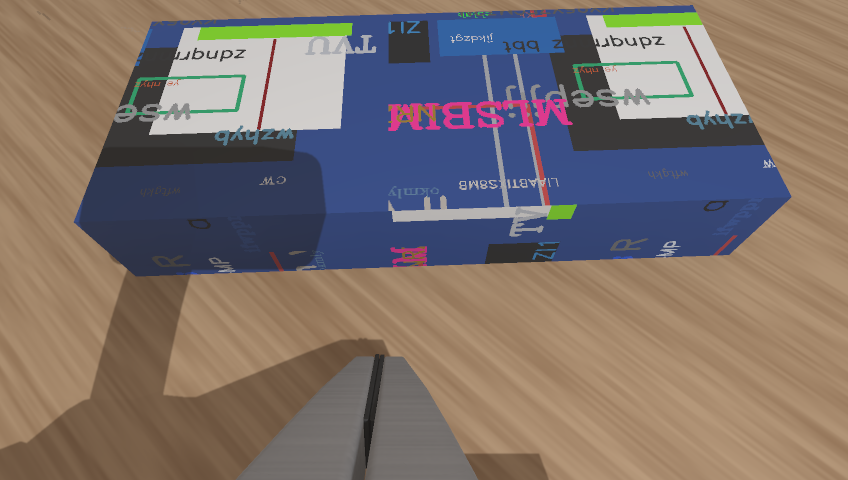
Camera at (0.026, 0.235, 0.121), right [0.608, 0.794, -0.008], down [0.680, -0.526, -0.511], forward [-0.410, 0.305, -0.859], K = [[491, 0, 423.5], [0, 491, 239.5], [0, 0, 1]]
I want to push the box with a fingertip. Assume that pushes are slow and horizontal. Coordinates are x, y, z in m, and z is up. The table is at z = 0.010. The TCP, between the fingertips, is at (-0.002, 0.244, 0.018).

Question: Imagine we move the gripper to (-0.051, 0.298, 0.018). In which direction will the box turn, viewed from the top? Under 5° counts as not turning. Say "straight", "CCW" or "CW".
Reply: straight

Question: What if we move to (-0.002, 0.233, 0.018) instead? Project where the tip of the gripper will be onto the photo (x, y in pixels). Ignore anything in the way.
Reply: (337, 408)

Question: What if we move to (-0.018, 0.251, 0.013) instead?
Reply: (366, 310)

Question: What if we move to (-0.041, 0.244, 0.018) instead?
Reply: (288, 247)

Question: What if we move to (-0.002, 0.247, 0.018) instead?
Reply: (390, 368)
